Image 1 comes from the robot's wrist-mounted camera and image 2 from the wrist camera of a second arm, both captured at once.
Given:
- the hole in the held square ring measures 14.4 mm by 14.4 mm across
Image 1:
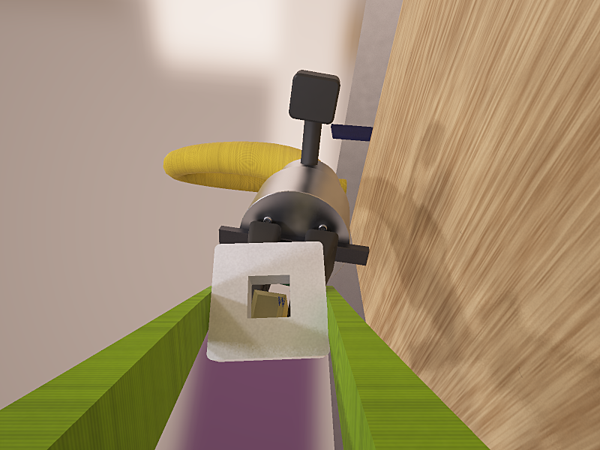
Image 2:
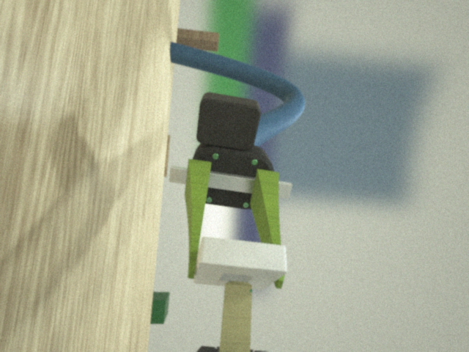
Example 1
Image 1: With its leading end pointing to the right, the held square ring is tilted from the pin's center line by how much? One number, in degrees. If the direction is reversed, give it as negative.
-1.3
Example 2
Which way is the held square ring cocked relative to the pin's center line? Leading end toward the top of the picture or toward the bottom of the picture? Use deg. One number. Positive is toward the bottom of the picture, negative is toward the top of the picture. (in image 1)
-0.1
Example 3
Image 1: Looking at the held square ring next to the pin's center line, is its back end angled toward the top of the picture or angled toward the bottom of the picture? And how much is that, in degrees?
0.1 degrees down
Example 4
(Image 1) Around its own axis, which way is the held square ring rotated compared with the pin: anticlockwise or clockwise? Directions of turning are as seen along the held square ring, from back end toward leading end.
Anticlockwise
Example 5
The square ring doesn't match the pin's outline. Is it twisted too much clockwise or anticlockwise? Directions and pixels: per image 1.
anticlockwise
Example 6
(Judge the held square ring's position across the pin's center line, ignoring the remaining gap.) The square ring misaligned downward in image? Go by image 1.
No
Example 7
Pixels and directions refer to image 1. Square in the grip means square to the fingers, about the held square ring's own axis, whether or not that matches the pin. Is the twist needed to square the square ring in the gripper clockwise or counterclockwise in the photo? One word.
clockwise
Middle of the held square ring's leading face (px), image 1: (270, 303)
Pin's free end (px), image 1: (266, 307)
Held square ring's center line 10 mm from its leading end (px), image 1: (269, 297)
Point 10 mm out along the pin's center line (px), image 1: (263, 301)
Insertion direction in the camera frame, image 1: [0.00, 0.43, 0.90]
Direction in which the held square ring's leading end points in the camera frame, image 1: [-0.02, 0.42, 0.91]
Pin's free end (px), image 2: (238, 283)
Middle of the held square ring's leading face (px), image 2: (235, 278)
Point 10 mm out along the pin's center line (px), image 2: (239, 262)
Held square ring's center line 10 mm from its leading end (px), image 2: (236, 257)
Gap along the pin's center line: 2.0 mm
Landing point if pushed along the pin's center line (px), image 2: (235, 282)
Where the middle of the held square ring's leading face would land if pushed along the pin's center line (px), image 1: (271, 304)
